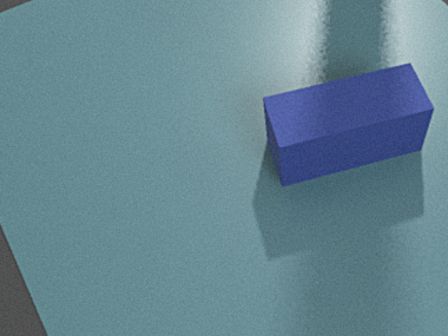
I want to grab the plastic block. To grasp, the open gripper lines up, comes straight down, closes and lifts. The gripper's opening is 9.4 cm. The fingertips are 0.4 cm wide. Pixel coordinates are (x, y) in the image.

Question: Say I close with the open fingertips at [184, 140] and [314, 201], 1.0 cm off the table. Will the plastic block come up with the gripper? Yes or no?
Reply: No
